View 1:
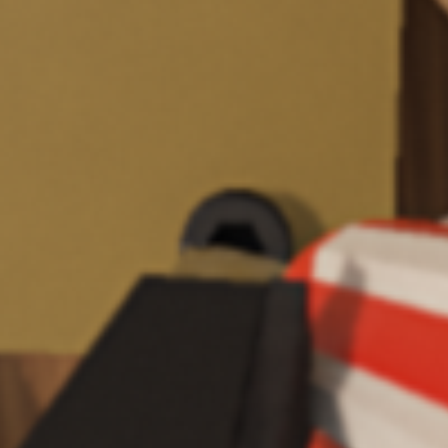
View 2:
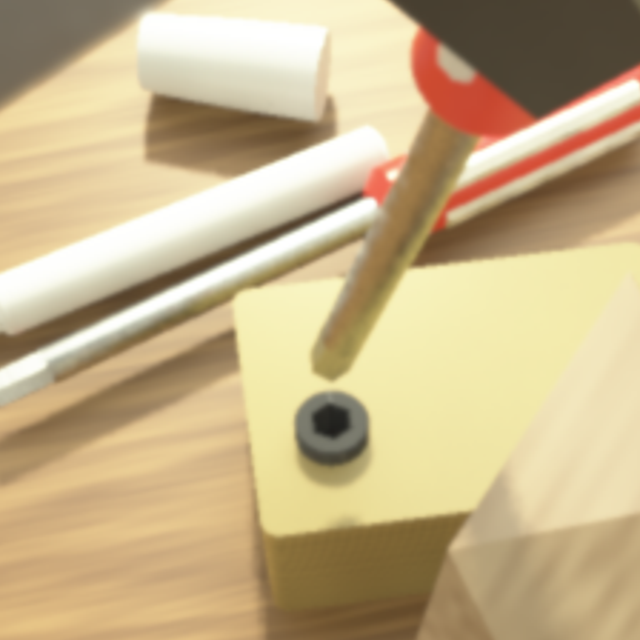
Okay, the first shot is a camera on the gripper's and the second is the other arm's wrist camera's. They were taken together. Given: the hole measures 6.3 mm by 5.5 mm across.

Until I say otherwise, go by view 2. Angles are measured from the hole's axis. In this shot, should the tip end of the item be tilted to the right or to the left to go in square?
It should be tilted to the right.
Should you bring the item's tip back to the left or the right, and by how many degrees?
The right, 12°
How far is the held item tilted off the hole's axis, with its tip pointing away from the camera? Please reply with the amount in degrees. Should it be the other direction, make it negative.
13
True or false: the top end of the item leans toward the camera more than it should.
True
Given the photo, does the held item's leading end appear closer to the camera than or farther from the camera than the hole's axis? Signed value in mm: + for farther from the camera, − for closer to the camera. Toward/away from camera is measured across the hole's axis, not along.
2.1
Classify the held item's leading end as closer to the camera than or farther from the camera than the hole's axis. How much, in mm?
2.1 mm farther
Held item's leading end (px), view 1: [200, 276]
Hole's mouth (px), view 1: [234, 250]
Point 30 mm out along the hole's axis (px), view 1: [203, 336]
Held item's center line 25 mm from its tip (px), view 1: [244, 292]
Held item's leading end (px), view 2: [328, 363]
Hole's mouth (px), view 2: [331, 421]
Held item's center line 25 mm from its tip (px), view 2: [368, 287]
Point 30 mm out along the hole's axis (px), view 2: [323, 294]
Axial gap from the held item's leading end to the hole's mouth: 11.5 mm
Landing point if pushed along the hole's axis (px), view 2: [331, 407]
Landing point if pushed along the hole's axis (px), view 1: [212, 246]
